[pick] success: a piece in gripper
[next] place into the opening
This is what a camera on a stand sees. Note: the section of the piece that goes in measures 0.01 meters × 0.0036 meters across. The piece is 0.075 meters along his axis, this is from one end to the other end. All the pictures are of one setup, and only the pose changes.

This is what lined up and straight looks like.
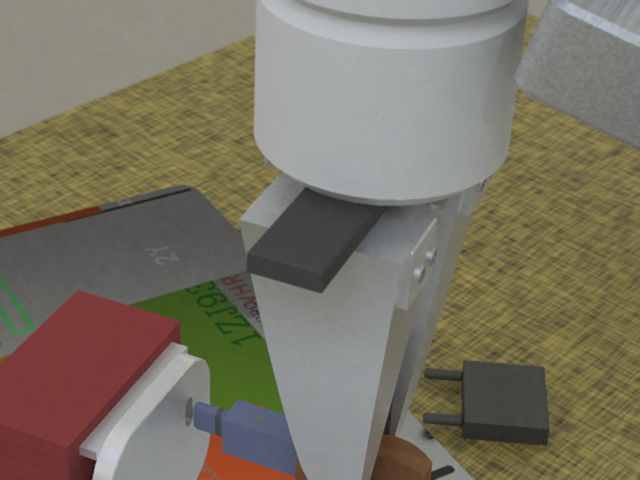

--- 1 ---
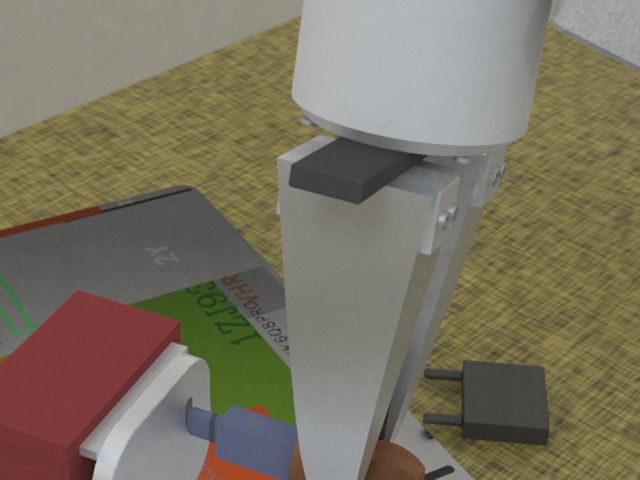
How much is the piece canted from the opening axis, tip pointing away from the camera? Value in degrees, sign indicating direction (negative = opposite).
0

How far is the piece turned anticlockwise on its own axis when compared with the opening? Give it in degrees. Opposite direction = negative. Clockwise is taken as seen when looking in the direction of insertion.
-5
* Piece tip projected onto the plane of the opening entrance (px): (189, 419)

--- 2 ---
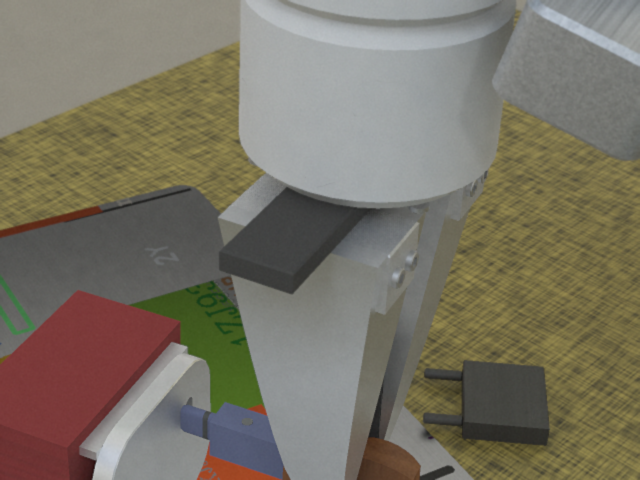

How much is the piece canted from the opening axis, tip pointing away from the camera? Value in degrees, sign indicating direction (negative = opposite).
0

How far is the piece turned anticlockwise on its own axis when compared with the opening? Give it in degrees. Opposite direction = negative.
0
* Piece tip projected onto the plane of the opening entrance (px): (182, 417)

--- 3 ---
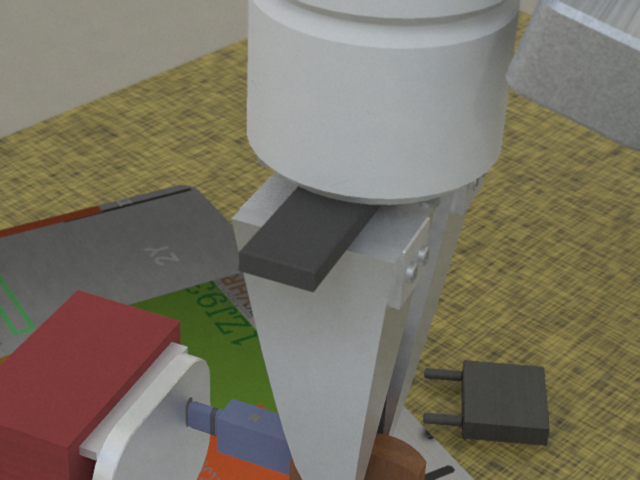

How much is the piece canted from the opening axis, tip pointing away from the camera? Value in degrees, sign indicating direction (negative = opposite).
0

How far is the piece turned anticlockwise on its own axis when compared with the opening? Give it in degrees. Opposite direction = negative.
0
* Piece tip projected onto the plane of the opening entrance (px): (188, 413)

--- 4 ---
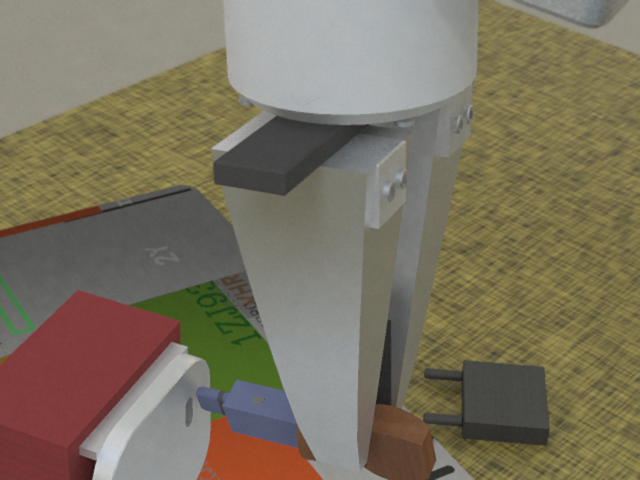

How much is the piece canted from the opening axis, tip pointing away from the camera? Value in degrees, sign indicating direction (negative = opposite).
6

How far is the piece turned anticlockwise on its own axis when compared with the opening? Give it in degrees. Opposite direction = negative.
17
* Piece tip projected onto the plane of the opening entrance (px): (195, 396)

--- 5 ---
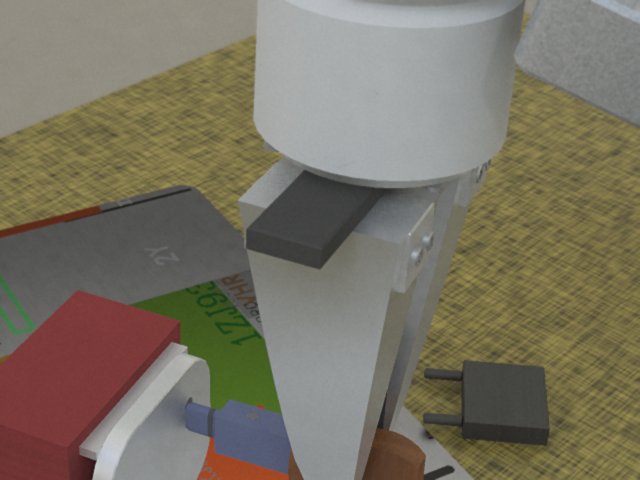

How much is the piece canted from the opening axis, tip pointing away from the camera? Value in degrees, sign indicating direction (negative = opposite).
0

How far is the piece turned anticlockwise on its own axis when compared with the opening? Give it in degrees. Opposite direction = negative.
-6
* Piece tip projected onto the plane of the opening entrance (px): (187, 415)

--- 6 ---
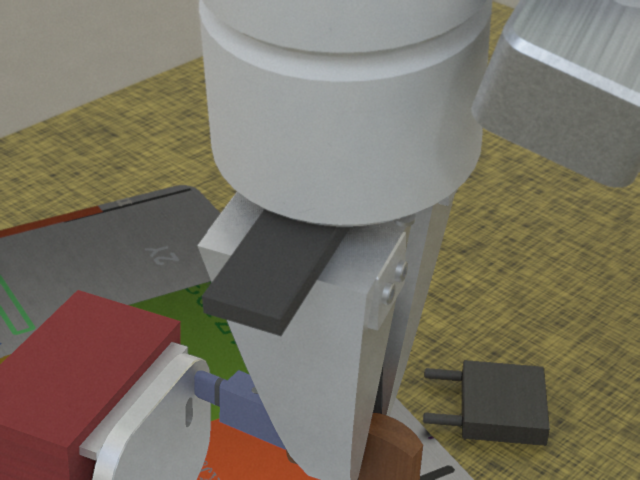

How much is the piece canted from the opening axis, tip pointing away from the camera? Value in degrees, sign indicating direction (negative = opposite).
6

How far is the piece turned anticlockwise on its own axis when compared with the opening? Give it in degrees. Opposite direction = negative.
-1
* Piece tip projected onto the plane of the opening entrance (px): (196, 382)

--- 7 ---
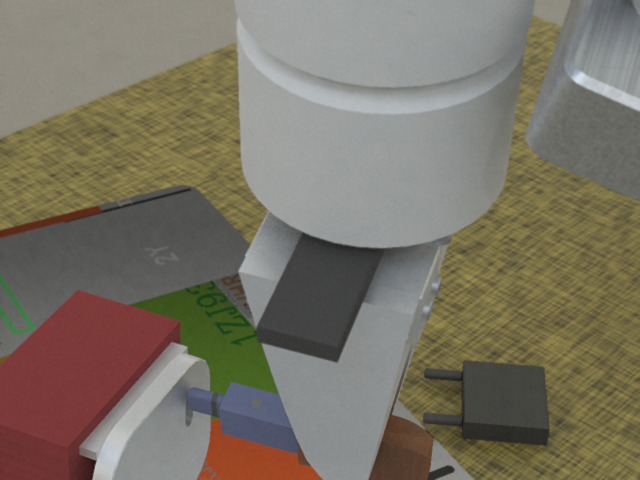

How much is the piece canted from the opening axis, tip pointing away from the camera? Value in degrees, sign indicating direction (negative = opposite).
-6

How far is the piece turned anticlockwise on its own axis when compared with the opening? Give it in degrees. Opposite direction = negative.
15
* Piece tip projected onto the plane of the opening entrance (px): (188, 397)
